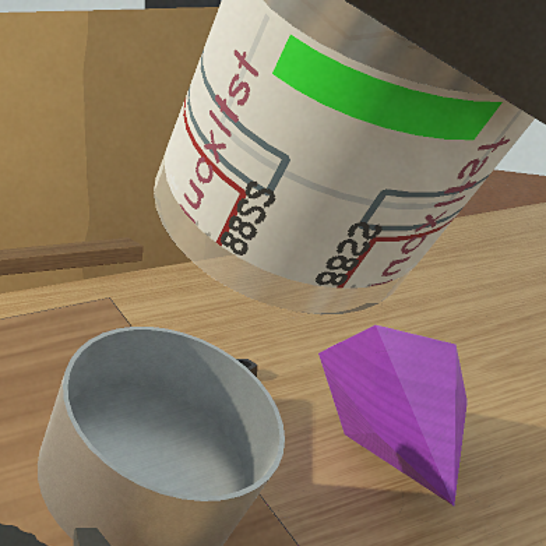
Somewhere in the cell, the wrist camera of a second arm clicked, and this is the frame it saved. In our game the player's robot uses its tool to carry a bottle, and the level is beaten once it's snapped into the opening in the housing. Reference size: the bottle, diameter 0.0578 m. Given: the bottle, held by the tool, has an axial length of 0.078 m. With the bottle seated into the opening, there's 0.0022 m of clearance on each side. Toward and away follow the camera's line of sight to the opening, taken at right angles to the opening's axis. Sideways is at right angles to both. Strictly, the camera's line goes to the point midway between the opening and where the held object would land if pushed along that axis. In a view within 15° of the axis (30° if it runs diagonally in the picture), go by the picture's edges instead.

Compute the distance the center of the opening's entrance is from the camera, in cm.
22.5 cm

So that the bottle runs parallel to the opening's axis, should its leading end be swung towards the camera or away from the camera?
Towards

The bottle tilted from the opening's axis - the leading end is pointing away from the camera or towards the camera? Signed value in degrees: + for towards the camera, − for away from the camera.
-7

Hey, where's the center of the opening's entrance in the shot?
(173, 404)

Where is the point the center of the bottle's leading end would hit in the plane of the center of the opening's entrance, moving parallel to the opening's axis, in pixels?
(181, 410)

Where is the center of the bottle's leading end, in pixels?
(276, 222)

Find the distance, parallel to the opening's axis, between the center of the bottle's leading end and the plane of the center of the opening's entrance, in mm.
66.1 mm

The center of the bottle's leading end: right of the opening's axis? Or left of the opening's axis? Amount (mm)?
Right, 2.7 mm

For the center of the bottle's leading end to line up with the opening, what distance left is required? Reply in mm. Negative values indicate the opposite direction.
2.7

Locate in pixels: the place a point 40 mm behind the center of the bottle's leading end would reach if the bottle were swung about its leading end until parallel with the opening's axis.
(363, 50)
